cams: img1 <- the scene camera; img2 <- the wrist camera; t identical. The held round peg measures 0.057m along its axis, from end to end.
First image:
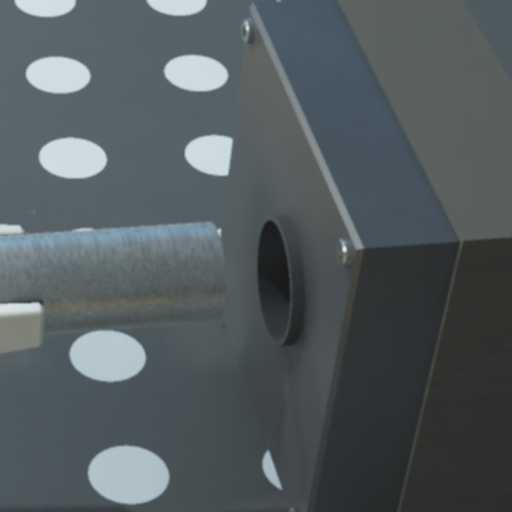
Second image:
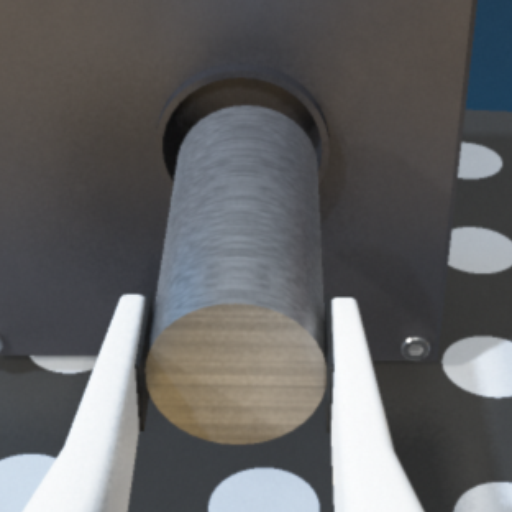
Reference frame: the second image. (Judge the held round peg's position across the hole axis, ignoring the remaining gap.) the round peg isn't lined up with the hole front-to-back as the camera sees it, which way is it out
forward, toward the camera
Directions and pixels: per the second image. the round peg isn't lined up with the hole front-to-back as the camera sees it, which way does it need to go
back, away from the camera
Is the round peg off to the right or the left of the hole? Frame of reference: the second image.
It's off to the right.
